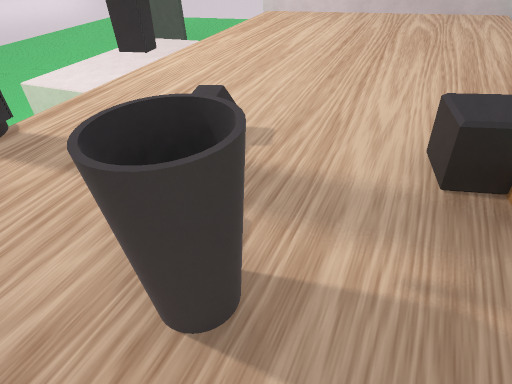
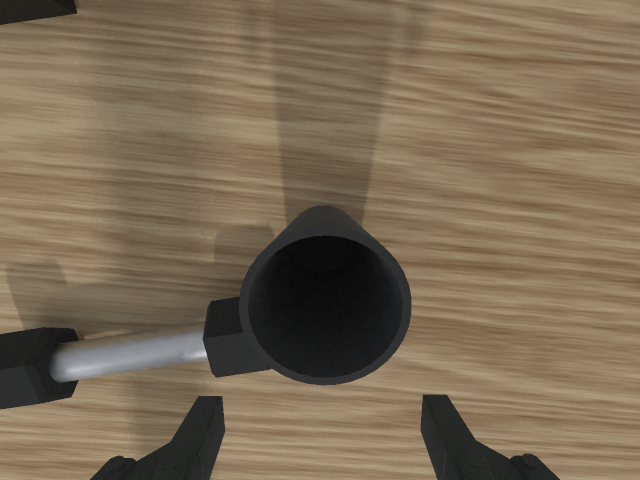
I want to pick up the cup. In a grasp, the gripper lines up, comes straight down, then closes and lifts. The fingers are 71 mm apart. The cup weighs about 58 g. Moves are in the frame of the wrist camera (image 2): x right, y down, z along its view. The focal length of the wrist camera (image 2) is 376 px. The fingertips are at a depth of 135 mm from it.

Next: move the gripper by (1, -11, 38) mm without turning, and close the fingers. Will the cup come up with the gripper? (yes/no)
no

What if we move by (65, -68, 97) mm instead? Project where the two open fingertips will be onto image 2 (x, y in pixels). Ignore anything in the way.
(369, 230) and (484, 229)

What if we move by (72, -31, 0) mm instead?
(424, 328) and (622, 327)

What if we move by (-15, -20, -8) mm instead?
(174, 366) and (383, 364)

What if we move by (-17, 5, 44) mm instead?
(211, 380) and (360, 379)

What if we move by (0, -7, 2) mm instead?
(225, 391) and (420, 390)

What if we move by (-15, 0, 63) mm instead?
(225, 358) and (360, 357)

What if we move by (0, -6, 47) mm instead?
(249, 357) and (396, 356)
